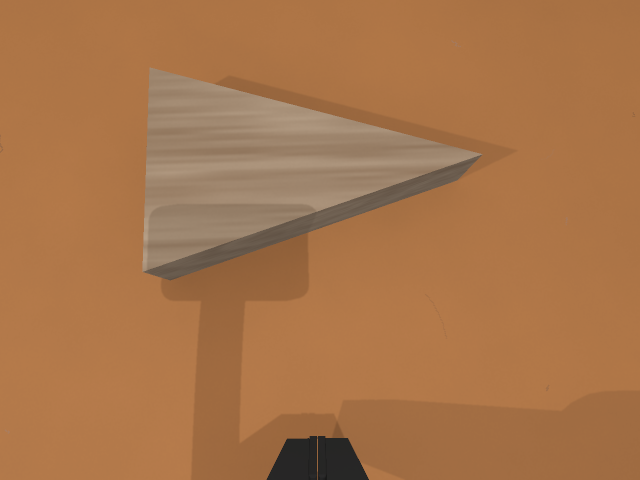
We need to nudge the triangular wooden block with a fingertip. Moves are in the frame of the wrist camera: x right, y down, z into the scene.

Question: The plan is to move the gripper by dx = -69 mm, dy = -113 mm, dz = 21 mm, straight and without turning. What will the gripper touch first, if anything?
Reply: The triangular wooden block
